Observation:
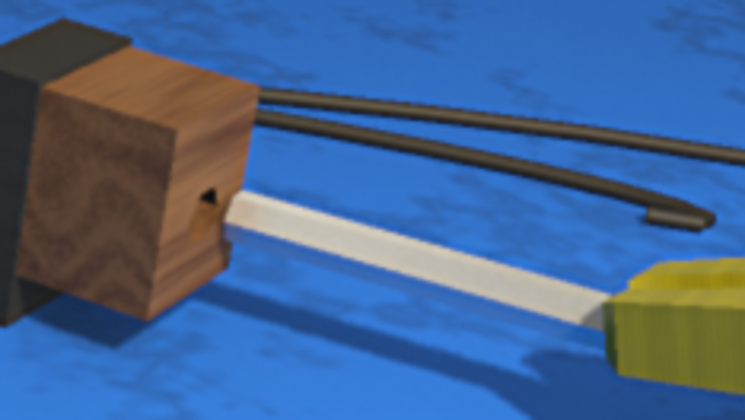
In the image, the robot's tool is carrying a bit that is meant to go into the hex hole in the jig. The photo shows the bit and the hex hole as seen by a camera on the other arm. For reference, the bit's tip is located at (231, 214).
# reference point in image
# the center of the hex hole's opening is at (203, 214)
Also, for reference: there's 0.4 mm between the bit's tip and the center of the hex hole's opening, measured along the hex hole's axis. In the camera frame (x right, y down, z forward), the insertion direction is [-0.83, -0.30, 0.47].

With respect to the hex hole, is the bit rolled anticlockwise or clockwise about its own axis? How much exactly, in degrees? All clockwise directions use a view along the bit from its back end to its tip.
Can't tell exactly from this view: somewhere between 25° clockwise and 4° anticlockwise. I'd look again from closer, or from another side.

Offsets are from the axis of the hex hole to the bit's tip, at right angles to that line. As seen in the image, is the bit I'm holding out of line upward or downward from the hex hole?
upward

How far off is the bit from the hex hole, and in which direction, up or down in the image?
0.9 mm up

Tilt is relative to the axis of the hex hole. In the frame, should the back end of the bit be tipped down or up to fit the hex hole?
down

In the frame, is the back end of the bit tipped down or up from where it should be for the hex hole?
up

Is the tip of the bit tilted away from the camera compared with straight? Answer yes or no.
no

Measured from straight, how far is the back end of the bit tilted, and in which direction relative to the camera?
5°, away from the camera

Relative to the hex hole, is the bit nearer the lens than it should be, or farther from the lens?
Farther

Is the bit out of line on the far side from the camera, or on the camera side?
On the far side from the camera, 6.0 mm.

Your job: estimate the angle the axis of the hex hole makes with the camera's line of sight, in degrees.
68

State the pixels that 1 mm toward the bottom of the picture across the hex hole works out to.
10.2

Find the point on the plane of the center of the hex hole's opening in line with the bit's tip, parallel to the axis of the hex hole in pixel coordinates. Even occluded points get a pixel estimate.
(227, 213)

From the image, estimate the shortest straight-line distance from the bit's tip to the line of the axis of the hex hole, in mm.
6.1
